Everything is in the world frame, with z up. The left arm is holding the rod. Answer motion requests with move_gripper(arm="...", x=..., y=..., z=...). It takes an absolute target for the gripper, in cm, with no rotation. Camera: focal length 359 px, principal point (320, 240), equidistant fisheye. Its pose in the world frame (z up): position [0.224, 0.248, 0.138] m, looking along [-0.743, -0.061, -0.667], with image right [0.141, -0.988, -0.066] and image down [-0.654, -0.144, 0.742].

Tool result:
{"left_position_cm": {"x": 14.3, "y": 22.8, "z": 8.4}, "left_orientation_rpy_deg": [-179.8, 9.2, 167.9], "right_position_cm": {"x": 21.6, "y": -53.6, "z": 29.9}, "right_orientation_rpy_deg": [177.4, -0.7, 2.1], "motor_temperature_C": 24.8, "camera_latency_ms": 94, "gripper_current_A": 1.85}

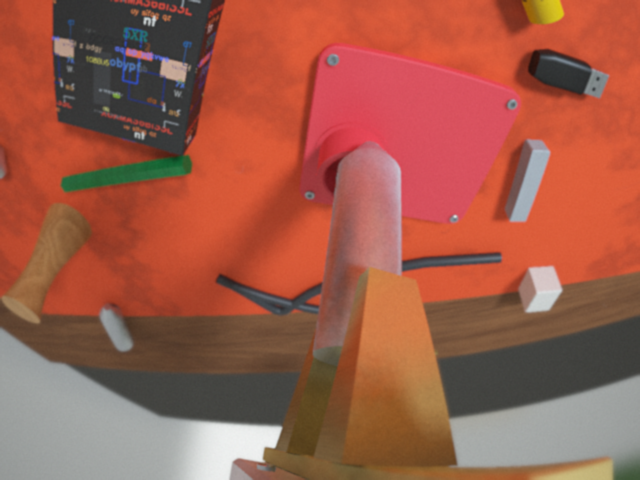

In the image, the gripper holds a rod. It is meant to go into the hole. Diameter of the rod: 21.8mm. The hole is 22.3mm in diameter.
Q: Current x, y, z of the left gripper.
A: {"x": 14.3, "y": 22.8, "z": 8.4}
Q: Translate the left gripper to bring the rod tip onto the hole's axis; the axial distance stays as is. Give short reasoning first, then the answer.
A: Now at {"x": 14.3, "y": 22.8, "z": 8.4}
Move by {"x": -1.7, "y": 0.3, "z": 0.0}
x: 14.3 - 1.7 = 12.6
y: 22.8 + 0.3 = 23.1
z: 8.4 + 0.0 = 8.4
Answer: move_gripper(arm="left", x=12.6, y=23.1, z=8.4)
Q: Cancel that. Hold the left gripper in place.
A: move_gripper(arm="left", x=14.3, y=22.8, z=8.4)
